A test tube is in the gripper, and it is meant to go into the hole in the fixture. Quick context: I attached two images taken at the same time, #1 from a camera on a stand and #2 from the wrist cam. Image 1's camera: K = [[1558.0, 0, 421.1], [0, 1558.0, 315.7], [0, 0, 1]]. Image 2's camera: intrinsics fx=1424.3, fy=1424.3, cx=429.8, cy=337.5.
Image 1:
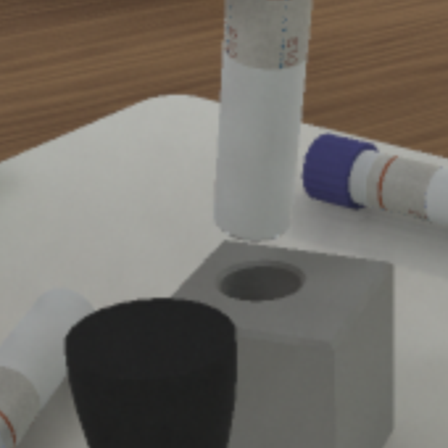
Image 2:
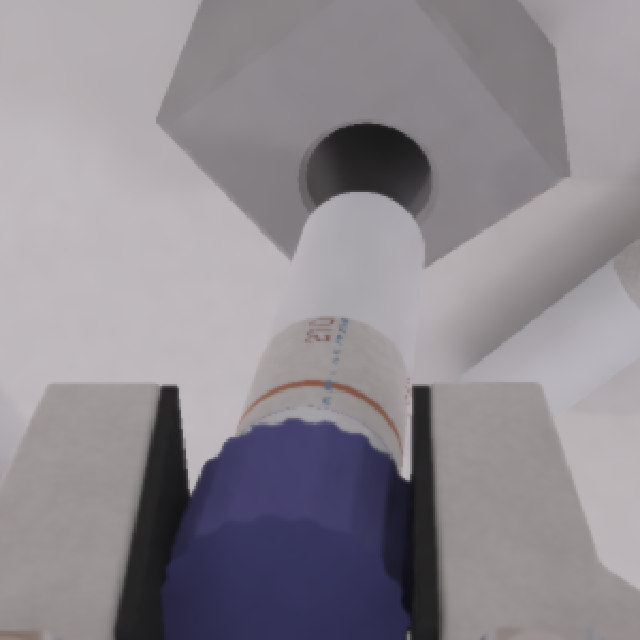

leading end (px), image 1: [252, 222]
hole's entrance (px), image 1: [260, 280]
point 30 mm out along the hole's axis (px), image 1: [252, 118]
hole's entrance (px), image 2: [368, 183]
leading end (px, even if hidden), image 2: [362, 247]
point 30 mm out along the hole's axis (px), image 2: [351, 338]
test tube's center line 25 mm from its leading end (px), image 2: [341, 346]
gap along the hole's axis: 10.2 mm
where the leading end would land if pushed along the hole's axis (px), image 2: [368, 199]
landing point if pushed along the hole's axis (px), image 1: [254, 275]

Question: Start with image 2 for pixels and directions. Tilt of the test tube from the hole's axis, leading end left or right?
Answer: right

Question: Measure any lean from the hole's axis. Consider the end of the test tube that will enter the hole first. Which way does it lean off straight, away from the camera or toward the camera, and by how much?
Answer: Away from the camera, 10°

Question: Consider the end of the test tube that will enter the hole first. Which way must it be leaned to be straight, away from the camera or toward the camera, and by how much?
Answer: Toward the camera, 10°

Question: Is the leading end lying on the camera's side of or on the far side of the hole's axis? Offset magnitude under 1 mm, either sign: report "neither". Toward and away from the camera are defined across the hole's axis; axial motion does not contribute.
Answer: far side
